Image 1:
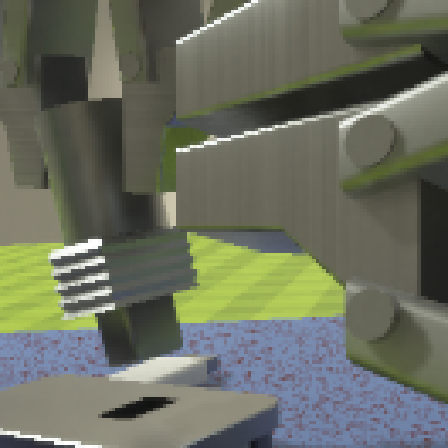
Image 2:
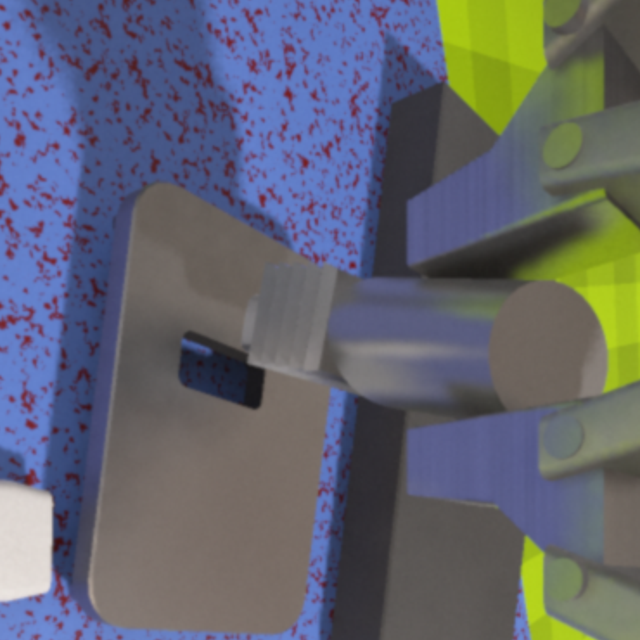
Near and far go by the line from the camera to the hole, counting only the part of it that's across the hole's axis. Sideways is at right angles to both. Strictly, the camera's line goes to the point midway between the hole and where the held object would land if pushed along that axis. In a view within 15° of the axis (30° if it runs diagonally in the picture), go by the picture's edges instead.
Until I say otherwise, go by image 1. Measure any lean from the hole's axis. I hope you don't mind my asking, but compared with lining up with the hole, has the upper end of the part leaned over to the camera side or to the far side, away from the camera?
Far side

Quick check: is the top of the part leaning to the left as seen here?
Yes.

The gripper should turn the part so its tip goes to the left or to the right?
So the tip goes to the left.

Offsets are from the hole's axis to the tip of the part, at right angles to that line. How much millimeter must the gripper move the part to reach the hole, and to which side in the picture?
2.8 mm to the left

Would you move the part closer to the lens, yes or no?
No

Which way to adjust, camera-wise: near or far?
Far.

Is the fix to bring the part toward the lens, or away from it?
Away from the lens, 5.7 mm.
